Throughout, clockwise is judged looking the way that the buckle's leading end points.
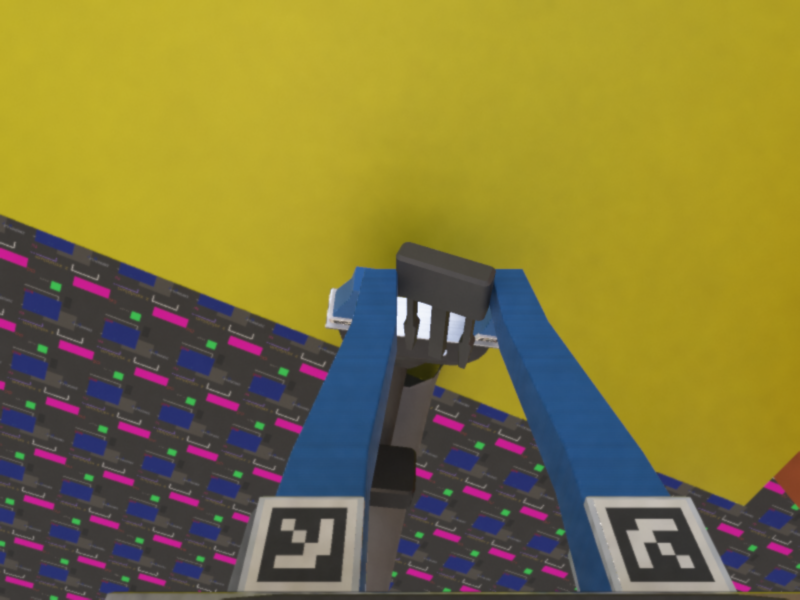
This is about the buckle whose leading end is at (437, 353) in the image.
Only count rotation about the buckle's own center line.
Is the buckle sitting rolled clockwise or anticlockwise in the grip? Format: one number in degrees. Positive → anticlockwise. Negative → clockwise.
-23
